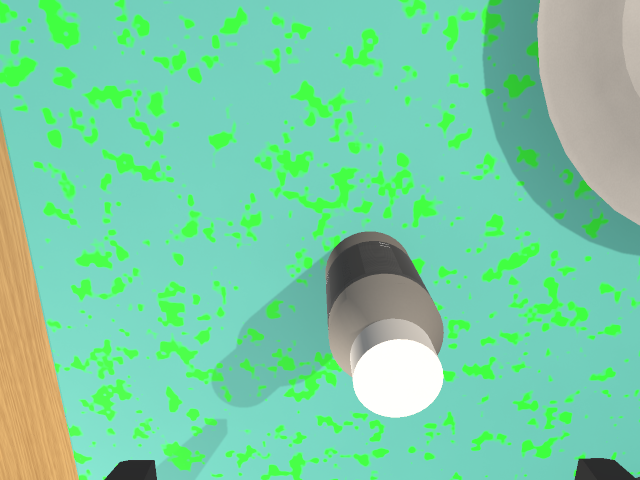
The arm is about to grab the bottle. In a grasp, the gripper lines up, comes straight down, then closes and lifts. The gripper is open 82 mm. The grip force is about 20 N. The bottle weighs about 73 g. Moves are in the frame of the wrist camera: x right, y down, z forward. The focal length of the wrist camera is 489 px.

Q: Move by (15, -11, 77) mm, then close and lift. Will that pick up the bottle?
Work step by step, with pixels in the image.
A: Open fingertips: (273, 336) and (505, 336)
Their height above the table: 67 mm
Way in: clear.
The fingers overlap it by 23 mm from their tips.
Width at the pads: 36 mm
Once gripped, the pads press on it about 30° from head-on.
Weight: about 73 g
Center of mass: (378, 308), 2 mm horizontally from the middle of where it's gripped
The pads can hold that.
Answer: Yes
